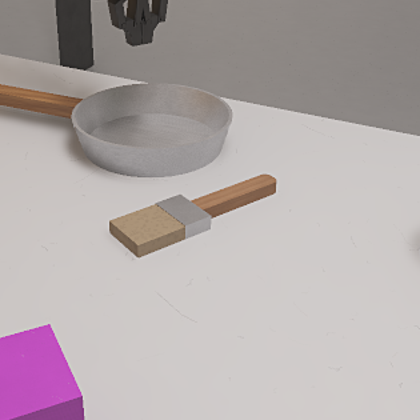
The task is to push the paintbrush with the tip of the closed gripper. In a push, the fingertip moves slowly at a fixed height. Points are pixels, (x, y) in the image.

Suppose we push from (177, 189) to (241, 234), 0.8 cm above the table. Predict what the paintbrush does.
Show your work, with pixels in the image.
In the image, it goes mostly right.
The center of mass is at (190, 213).
The push's line passes above the center of mass.
Pushing right, above the center of mass, turns it clockwise.
Answer: It slides, and turns clockwise by about 35° (seen from above).
